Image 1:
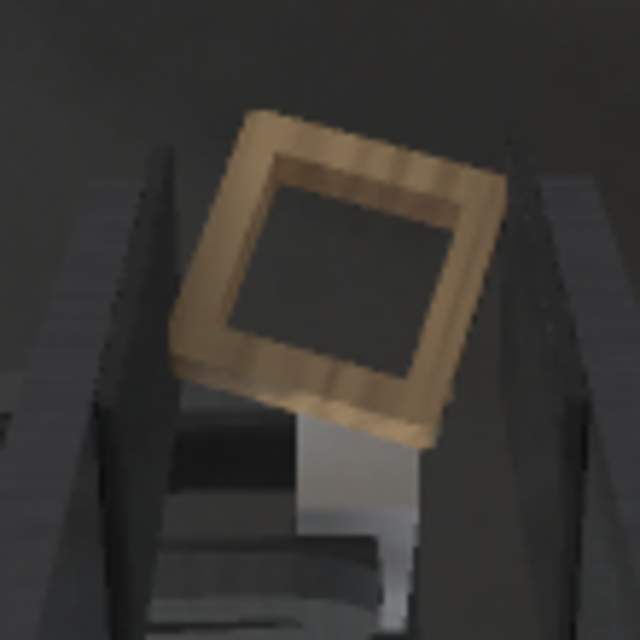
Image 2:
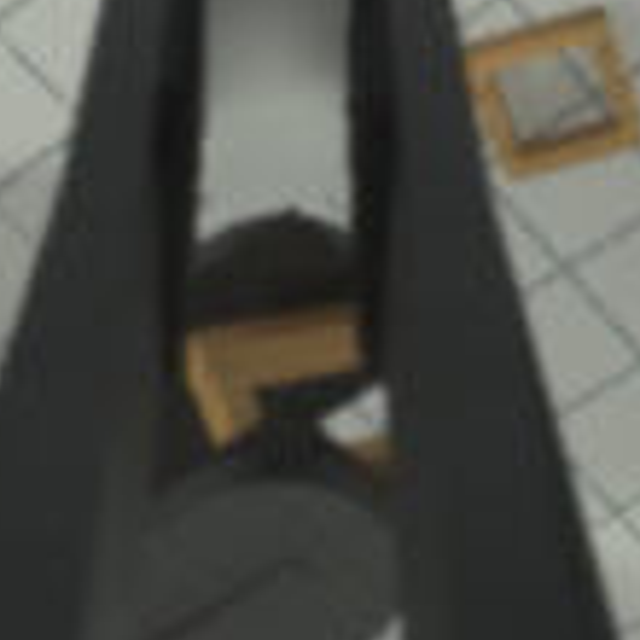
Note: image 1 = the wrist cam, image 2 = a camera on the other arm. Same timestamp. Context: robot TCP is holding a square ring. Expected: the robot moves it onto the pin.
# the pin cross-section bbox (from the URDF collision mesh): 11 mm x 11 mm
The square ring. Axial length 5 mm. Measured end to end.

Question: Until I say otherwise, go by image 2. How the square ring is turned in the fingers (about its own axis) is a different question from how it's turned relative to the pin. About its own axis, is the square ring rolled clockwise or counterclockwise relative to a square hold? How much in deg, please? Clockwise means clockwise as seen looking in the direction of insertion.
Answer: 18° clockwise

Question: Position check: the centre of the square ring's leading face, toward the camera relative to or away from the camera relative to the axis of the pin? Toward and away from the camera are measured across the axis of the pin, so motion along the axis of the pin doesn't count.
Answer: toward

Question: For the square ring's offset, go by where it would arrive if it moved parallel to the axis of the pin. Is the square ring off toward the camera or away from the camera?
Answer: toward the camera

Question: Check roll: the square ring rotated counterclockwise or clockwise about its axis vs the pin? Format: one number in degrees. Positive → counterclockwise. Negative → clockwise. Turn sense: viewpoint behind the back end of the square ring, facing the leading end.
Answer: -18

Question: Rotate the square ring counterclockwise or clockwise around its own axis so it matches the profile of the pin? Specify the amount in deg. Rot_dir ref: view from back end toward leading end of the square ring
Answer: 18° counterclockwise

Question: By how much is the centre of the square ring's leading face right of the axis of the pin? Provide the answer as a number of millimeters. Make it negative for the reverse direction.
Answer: +6
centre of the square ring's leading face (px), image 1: [339, 290]
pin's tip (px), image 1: [356, 450]
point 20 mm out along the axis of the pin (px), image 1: [358, 371]
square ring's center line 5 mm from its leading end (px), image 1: [339, 265]
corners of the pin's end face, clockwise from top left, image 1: [295, 393], [416, 393], [419, 509], [295, 509]
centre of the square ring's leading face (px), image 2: [336, 382]
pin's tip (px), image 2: [275, 160]
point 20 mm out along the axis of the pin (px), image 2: [272, 345]
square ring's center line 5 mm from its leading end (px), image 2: [334, 425]
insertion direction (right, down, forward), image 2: [0.01, -0.87, -0.50]
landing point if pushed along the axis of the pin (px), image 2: [343, 171]
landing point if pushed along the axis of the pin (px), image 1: [340, 390]

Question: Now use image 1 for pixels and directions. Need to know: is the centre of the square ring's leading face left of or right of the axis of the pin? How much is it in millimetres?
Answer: 2 mm left

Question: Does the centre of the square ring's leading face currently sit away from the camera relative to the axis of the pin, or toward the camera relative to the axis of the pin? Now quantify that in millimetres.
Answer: 6 mm away

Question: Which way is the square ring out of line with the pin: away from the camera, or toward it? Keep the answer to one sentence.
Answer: It is out of line away from the camera.
